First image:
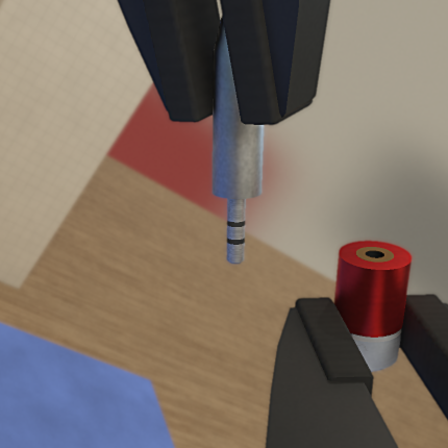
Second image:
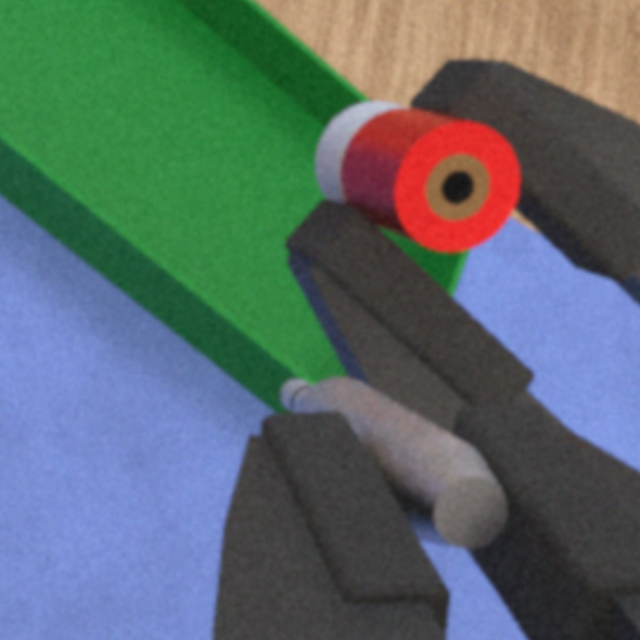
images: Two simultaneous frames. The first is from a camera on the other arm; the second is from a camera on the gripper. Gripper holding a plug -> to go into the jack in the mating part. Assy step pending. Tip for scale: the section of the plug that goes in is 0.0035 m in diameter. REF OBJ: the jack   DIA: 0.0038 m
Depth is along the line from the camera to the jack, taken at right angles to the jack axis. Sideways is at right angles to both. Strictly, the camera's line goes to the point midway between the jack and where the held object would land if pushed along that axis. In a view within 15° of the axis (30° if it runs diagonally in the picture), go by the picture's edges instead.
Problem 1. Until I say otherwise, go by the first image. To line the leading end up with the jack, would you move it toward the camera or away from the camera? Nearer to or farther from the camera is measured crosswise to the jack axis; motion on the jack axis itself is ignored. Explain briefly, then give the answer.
The first image: leading end at (235, 262), jack at (374, 254)
The second image: leading end at (294, 393), jack at (457, 187)
Let g be the gap along the axis, d the offset away from the first image's camera, and s the offset to the right in the first image
s ≈ -27.0 mm
In the first image it looks -4.2 mm out along the axis: 0.91 g + 0.4 d + 0.04 s = -4.2
In the second image it looks -8.2 mm out along the axis: 0.46 g - 0.71 d + 0.53 s = -8.2
Solving: g = 0.3 mm, d = -8.4 mm
So: Away

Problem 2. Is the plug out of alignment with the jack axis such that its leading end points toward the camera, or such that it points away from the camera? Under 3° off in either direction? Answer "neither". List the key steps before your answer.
Leading end at (235, 262)
20 mm back along its center line: (237, 161)
If it were straight, that would be at (237, 163)
The difference has a component of 3.0 px away from the camera
At about 1.72 px/mm, that's 3.0 / 1.72 = 1.7 mm
Its rear end leans asin(1.7 / 20) = 5° that way, so its leading end points toward the camera
So: Toward

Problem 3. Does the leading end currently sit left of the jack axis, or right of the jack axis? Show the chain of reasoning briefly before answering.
Leading end at (235, 262), jack at (374, 254)
Gap along the axis ≈ 0.2 mm
Pushed straight in, it lands at (235, 263)
Its miss has a component of 138.7 px left
Scale that way ≈ 5.15 px/mm
Offset = 138.7 / 5.15 = 26.9 mm
So: Left
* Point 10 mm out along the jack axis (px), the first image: (380, 207)
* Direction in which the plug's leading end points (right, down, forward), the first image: [0.02, 0.93, 0.36]
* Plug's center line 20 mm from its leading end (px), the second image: (357, 436)
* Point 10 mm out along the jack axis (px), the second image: (502, 201)
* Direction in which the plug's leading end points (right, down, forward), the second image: [-0.06, -0.18, 0.98]
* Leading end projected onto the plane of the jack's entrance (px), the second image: (293, 393)

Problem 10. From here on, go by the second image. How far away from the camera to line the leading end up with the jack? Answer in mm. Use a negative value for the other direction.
5.0

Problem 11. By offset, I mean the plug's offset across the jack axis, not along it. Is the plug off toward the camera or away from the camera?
toward the camera

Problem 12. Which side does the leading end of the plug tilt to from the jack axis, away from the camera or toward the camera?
Away

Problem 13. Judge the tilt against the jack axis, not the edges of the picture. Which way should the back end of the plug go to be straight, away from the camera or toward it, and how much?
Away from the camera, 5 degrees.
